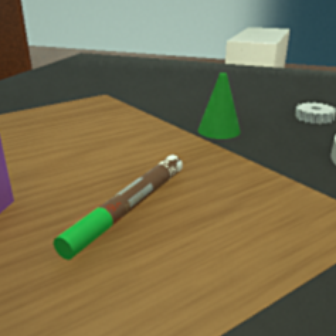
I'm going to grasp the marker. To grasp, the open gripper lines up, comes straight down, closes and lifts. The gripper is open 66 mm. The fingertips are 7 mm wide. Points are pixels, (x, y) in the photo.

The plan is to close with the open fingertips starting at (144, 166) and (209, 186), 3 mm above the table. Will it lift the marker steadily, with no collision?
Yes
